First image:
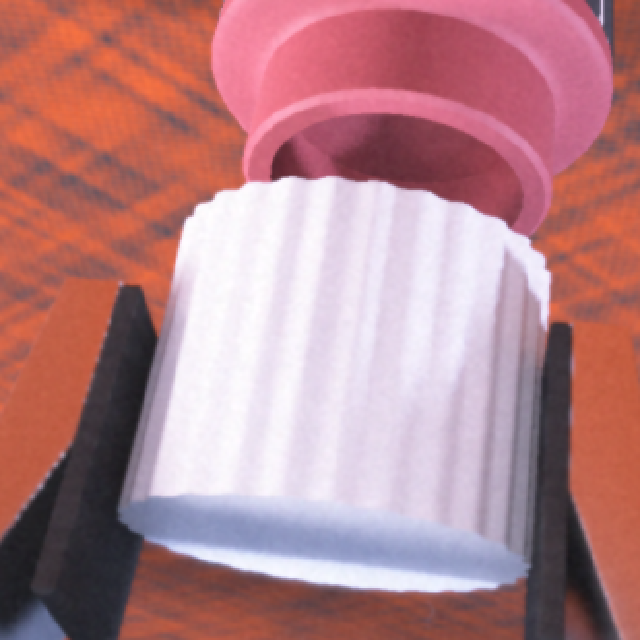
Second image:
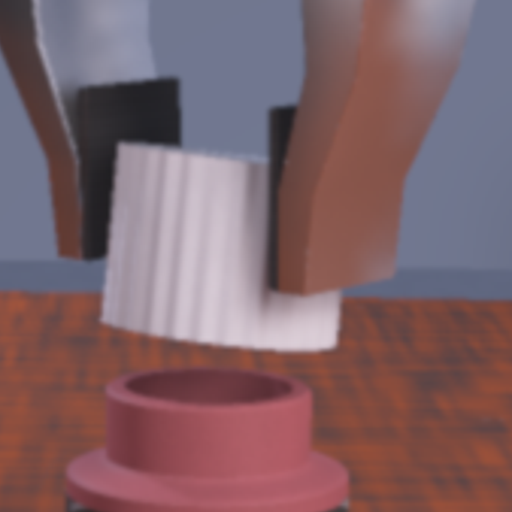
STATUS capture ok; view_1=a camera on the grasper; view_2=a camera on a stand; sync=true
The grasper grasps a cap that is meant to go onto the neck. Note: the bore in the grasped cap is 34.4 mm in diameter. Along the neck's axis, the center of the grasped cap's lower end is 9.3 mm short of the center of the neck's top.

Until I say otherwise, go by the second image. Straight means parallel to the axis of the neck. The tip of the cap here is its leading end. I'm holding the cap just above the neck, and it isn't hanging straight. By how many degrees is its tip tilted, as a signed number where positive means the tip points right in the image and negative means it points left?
-5°
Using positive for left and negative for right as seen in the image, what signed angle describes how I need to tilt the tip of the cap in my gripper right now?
-5°
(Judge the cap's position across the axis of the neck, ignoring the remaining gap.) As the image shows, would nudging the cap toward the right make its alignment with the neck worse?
Yes
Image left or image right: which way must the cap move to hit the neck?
Image left
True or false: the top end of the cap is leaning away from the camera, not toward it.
True
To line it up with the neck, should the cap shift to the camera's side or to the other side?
the other side
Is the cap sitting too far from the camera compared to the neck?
No
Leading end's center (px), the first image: [366, 264]
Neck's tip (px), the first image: [396, 192]
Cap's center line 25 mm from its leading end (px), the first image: [330, 508]
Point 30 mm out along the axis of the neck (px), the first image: [359, 455]
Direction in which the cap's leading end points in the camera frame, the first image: [0.11, -0.85, 0.52]
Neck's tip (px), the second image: [209, 386]
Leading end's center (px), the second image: [219, 332]
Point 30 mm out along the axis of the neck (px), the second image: [211, 204]
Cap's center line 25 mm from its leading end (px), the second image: [235, 179]
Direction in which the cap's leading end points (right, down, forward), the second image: [-0.12, 0.98, 0.17]
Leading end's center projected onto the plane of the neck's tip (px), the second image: [218, 388]
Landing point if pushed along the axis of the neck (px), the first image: [377, 191]
